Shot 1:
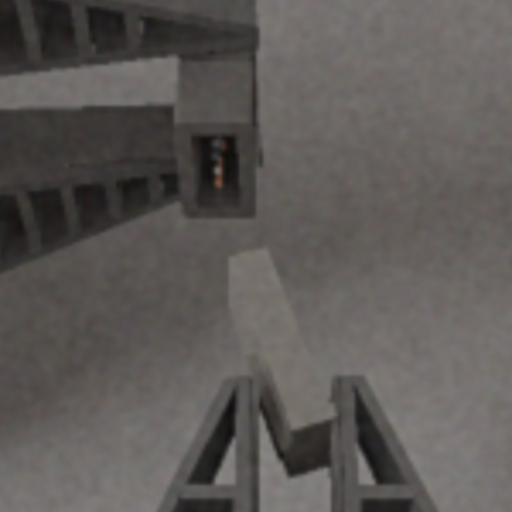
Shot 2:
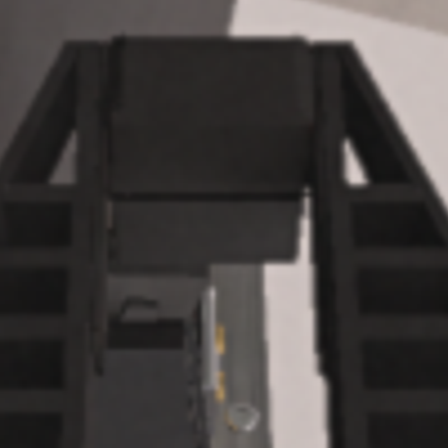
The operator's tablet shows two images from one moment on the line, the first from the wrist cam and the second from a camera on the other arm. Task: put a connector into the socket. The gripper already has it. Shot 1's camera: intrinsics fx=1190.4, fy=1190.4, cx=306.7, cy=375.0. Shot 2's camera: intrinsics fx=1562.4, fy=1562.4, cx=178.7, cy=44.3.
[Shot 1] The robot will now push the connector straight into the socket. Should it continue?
No. Swing the connector's back end 19 deg left and 5 deg toward the camera, pivoting on its leading end. Move the connector 4.3 mm left and 5.4 mm toward the camera. Then slide it straight in.
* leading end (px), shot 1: [246, 278]
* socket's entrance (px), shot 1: [216, 172]
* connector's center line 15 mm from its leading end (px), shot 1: [284, 378]
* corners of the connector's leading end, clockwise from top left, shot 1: [227, 255], [265, 245], [264, 299], [229, 309]
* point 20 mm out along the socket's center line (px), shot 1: [211, 297]
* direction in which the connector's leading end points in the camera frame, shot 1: [-0.33, -0.84, 0.42]
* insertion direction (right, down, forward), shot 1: [-0.01, -0.84, 0.54]
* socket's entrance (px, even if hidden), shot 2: [206, 221]
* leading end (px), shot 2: [151, 255]
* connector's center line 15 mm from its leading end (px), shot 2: [140, 283]
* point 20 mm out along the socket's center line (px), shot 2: [203, 321]
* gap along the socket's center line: 12.9 mm
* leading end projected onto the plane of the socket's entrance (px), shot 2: [149, 187]
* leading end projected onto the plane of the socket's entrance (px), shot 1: [248, 202]
